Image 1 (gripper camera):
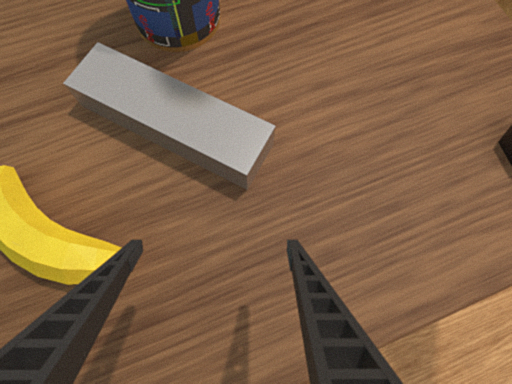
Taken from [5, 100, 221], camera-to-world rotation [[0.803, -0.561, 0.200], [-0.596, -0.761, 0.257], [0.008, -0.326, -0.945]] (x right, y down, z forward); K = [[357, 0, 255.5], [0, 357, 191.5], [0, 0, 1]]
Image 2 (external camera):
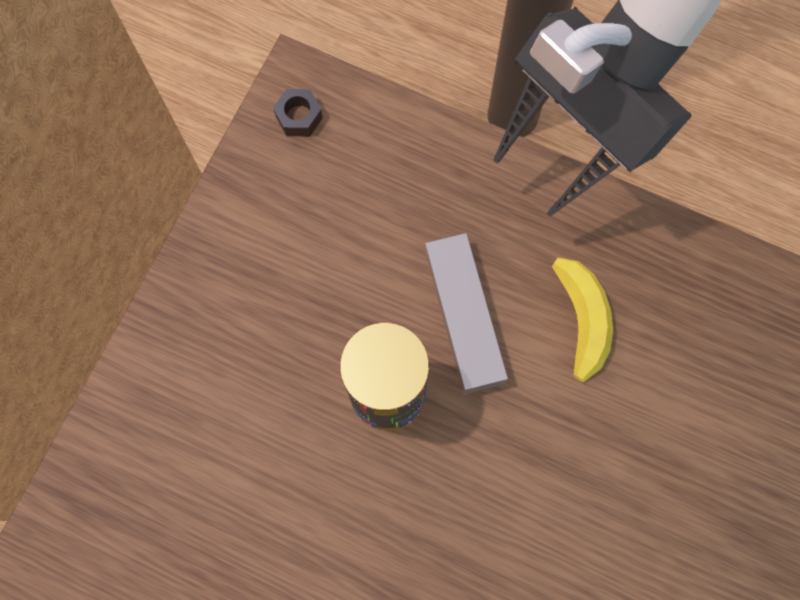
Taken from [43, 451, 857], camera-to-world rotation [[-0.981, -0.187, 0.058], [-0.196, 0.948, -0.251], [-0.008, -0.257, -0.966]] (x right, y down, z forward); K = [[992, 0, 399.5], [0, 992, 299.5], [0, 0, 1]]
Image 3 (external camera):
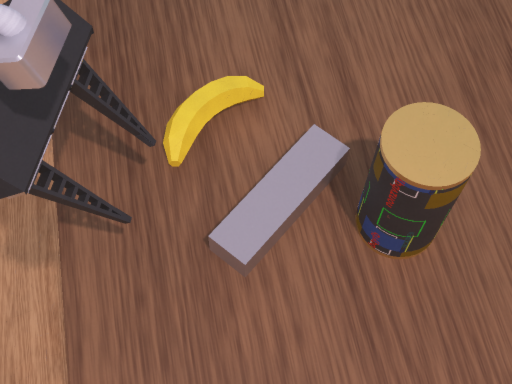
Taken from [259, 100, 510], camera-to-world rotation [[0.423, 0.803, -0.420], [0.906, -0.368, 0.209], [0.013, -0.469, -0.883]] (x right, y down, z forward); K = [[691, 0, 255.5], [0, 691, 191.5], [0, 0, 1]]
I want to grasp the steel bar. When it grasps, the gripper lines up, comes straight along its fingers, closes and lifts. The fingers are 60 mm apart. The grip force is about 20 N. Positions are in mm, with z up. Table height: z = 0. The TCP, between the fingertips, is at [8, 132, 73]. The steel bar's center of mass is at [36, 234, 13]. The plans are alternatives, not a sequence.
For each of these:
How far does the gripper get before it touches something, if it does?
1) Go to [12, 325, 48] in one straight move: All the way
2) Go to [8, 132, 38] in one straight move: All the way
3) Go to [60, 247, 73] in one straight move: All the way
